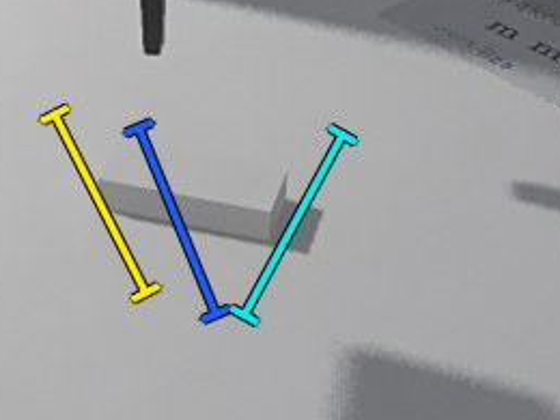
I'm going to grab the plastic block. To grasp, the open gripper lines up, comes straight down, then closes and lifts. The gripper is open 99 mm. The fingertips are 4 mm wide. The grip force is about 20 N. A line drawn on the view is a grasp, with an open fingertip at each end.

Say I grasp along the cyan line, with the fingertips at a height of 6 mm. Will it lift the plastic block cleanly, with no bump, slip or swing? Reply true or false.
false
